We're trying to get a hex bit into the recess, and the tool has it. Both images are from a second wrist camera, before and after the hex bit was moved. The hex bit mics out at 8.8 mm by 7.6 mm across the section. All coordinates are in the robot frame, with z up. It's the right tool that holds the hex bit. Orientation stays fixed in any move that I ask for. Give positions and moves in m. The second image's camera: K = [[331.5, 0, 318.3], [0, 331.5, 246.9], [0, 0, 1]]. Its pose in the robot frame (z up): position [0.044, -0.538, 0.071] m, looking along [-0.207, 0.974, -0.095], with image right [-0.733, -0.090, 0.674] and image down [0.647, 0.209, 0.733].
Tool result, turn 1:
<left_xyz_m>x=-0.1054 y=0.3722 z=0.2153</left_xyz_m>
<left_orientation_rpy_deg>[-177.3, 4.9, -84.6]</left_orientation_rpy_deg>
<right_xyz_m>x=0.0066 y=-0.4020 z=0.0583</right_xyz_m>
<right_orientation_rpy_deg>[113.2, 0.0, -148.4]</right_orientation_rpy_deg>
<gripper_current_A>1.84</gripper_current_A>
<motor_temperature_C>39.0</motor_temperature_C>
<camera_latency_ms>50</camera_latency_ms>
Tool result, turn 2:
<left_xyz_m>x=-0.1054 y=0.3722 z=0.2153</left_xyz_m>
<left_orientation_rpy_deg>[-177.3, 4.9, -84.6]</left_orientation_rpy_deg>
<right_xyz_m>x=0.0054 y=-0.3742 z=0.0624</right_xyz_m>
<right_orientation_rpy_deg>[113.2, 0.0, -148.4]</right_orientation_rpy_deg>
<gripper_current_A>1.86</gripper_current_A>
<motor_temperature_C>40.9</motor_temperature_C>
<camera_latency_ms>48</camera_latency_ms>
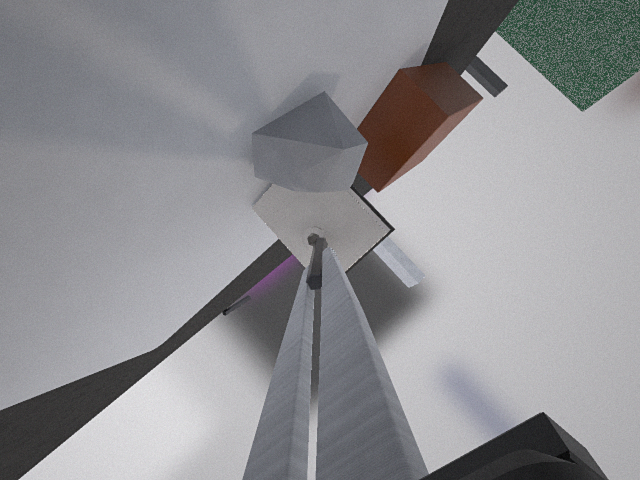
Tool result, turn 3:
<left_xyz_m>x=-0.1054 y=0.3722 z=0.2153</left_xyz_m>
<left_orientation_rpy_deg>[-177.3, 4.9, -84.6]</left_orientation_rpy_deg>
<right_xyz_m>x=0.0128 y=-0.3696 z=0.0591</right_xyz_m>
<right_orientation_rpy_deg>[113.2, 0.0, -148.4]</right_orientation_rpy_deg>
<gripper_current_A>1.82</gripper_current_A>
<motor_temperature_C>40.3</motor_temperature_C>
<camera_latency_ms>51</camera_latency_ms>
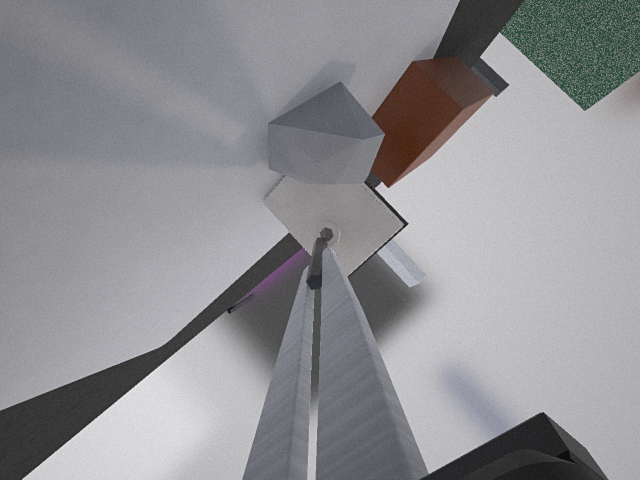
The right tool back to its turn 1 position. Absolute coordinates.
x=0.0066 y=-0.4020 z=0.0583
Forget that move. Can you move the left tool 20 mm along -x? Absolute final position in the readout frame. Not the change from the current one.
x=-0.1254 y=0.3722 z=0.2153
